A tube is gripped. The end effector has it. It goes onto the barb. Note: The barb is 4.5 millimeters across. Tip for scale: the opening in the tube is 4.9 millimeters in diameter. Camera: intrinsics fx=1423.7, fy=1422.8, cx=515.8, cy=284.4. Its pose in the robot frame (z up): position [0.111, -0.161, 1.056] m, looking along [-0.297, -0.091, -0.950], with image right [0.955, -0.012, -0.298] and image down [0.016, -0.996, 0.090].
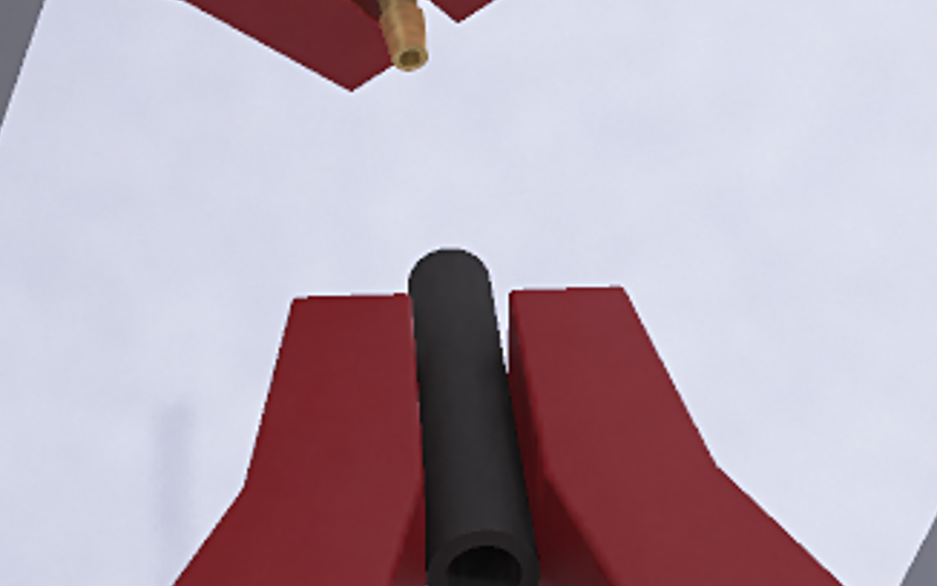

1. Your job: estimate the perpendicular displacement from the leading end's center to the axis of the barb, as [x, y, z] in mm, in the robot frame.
[0.9, 1.3, 1.2]

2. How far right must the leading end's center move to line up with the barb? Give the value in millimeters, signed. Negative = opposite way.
0.7

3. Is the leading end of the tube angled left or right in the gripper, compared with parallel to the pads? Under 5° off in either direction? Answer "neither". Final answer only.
neither

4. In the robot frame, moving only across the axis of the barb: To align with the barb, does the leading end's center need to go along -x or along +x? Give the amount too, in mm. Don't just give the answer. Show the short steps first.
Move right ≈ 0.7 mm, along [0.92, 0.18, -0.35]
Move to the far side ≈ -1.9 mm, along [-0.16, -0.63, -0.76]
x: 0.7 × 0.92 + -1.9 × -0.16 = 0.9 mm
=> +x, 0.9 mm

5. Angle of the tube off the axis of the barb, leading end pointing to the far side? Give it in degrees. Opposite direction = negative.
27

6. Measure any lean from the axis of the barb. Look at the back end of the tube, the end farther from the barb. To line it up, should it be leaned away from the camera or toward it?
Away

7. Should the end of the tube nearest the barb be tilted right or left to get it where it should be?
left

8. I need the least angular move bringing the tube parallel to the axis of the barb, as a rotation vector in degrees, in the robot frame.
[25, 6, -8]

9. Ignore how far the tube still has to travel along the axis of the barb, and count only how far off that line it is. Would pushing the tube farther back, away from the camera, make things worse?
Yes

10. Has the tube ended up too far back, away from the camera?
Yes
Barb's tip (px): (410, 58)
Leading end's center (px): (449, 283)
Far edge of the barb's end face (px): (412, 70)
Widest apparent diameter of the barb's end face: 36 px
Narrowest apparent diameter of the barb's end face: 25 px
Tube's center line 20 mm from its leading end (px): (463, 406)
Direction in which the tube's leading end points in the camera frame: [-0.10, -0.47, 0.88]
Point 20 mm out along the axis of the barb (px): (443, 217)
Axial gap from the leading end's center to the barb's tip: 25.9 mm
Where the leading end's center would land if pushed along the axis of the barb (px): (406, 73)
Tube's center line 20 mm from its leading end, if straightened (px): (489, 481)
